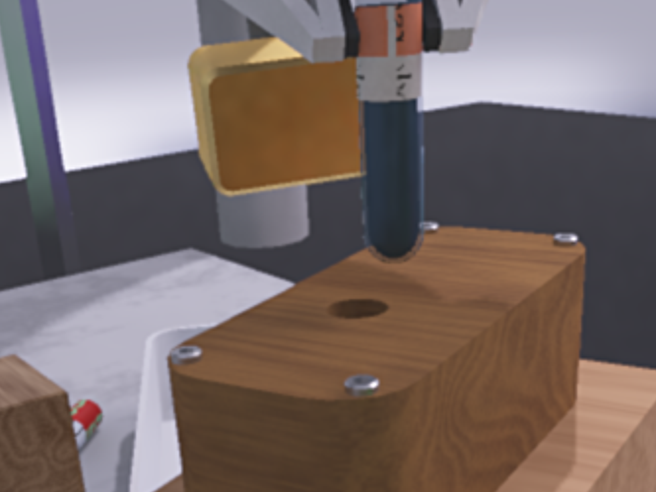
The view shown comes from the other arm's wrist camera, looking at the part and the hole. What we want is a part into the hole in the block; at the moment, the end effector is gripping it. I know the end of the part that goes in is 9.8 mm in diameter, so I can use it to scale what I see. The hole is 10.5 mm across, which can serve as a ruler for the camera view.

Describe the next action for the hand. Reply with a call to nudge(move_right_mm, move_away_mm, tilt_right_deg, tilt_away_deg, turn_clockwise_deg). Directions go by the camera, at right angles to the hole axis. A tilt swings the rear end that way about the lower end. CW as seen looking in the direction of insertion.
nudge(-6.4, -1.9, 0, 0, 0)
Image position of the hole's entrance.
x=357, y=308
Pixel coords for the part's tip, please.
x=394, y=262
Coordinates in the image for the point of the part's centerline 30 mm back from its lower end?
x=389, y=67
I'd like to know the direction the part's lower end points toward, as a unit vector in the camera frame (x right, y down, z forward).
[0.05, 0.90, 0.44]
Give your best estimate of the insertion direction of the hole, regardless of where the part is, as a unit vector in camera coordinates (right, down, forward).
[0.05, 0.90, 0.44]
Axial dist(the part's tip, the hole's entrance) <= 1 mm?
no
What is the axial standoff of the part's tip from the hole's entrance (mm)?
7.0 mm
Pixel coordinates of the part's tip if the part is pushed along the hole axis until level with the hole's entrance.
x=395, y=303
